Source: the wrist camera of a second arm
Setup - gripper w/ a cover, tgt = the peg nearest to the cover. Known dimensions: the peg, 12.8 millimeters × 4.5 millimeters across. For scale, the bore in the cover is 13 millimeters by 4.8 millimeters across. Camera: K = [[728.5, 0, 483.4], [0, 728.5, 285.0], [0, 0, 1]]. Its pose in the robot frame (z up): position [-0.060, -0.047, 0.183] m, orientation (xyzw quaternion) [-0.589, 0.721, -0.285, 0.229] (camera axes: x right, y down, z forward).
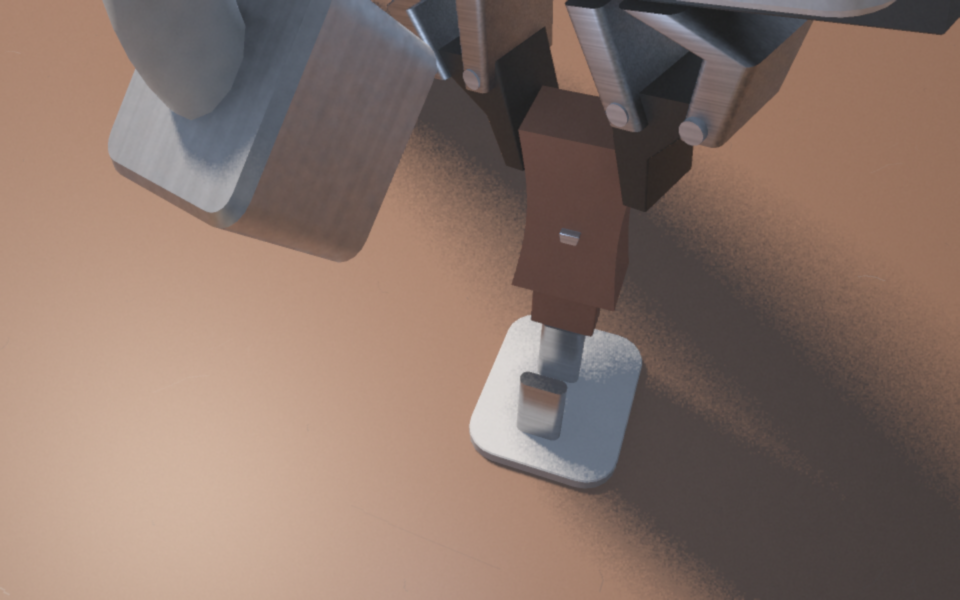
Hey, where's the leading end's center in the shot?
(565, 317)

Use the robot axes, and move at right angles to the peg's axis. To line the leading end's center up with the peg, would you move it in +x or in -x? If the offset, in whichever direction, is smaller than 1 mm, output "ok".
+x

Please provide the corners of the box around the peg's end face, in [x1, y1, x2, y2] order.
[542, 315, 586, 335]

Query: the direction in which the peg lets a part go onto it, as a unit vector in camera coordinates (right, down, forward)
[-0.01, 0.68, 0.73]

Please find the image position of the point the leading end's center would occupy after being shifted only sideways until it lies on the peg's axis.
(565, 313)

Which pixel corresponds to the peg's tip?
(564, 325)

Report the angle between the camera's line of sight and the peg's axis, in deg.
40°

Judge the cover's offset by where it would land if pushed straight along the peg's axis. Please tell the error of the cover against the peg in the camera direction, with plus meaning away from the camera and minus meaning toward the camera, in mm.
-1 mm

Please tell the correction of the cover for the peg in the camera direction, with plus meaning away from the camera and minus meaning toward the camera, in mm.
+1 mm

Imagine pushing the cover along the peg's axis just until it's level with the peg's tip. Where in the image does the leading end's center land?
(563, 328)

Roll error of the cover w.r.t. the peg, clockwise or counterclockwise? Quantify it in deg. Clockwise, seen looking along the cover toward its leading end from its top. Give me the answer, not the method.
0°

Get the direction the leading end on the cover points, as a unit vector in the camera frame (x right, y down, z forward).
[0.00, 0.68, 0.73]

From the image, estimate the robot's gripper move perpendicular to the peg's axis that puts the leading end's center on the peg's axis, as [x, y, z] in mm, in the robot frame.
[1.3, -0.6, 0.0]

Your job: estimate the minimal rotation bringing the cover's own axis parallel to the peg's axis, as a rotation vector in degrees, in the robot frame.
[0, 0, 0]

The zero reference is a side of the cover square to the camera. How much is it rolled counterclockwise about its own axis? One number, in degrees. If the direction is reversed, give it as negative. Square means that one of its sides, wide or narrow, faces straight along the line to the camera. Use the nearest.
-9

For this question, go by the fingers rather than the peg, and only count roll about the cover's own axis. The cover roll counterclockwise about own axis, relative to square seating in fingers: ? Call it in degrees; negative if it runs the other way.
25

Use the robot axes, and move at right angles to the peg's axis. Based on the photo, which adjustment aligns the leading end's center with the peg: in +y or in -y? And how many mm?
-y, 1 mm

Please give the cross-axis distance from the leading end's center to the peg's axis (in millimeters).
1 mm

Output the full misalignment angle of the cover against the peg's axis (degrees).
0°
